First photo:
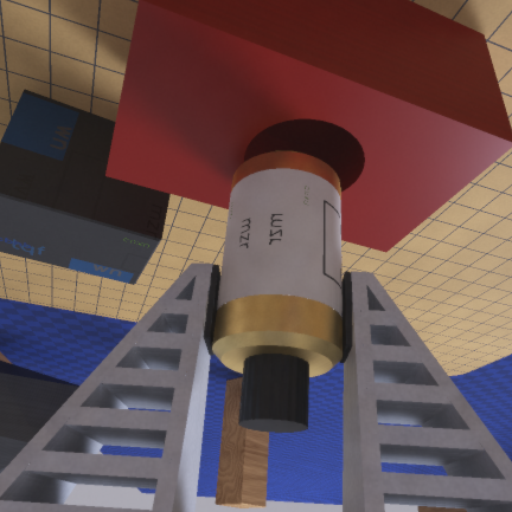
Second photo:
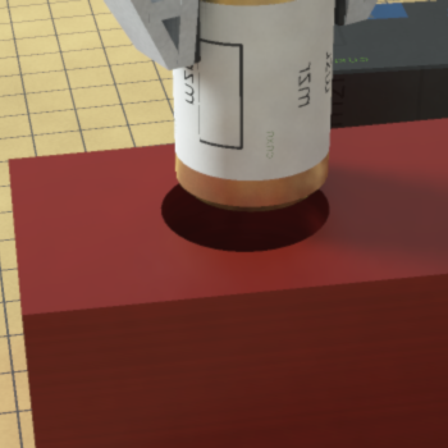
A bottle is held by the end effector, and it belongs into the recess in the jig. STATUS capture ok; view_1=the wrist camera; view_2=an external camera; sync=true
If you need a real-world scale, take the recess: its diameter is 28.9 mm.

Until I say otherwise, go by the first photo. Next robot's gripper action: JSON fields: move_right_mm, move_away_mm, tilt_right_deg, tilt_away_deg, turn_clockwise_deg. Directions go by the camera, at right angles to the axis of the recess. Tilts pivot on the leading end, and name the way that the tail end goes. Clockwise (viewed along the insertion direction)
{"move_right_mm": 4.2, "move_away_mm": -4.0, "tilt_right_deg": 1, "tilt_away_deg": -2, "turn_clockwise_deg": 0}
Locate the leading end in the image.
[286, 180]
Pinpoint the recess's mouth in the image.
[303, 164]
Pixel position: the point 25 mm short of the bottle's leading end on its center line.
[281, 271]
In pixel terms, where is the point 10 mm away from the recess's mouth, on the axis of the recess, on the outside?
[303, 197]
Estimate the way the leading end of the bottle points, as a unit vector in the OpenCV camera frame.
[0.06, -0.87, 0.49]
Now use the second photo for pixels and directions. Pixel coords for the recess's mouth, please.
[244, 207]
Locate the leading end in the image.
[251, 181]
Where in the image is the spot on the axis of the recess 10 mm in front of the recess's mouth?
[245, 155]
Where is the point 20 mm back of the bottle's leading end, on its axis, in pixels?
[252, 74]
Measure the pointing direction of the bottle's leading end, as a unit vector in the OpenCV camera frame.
[0.06, 0.84, 0.53]
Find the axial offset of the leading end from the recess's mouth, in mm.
2
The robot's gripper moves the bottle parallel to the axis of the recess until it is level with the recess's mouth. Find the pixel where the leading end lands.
[251, 190]
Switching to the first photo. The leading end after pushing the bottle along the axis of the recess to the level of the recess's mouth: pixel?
[286, 174]
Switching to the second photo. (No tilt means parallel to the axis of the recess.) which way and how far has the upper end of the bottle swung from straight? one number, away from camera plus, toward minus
+2.2°
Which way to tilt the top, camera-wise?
Toward the camera.
